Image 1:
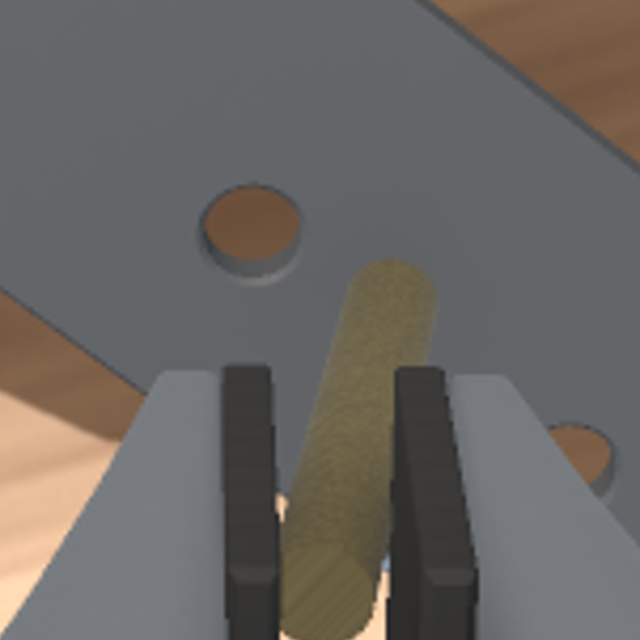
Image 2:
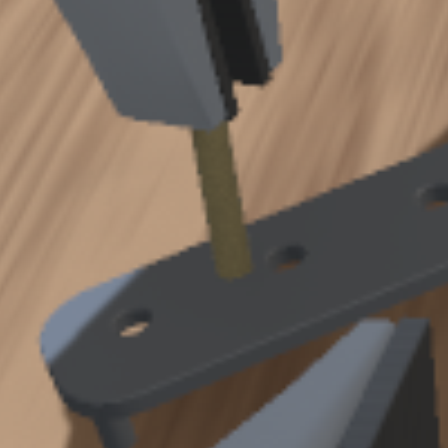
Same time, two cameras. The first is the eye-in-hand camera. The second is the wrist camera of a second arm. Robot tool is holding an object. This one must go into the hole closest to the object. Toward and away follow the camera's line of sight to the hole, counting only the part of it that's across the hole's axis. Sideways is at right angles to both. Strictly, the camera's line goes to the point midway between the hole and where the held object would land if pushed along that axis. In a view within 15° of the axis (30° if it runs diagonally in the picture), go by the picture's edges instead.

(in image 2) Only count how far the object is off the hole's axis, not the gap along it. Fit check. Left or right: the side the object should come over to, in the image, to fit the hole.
Right
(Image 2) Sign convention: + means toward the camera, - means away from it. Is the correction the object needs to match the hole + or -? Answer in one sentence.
The correction is -.
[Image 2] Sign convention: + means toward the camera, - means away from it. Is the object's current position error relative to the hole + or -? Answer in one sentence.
The error is +.
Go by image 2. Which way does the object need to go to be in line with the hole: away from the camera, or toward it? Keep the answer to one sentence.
It needs to go away from the camera.
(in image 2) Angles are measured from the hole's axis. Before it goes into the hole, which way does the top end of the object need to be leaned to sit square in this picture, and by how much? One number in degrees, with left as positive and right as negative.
6°
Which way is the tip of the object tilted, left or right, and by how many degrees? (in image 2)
Left, 6 degrees
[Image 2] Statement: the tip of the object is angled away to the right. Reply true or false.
false
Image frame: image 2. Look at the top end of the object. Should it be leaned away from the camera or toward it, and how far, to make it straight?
Toward the camera, 6 degrees
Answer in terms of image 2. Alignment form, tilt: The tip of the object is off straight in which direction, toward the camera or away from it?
The tip is off straight by 6° toward the camera.
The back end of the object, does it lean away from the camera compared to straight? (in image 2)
Yes
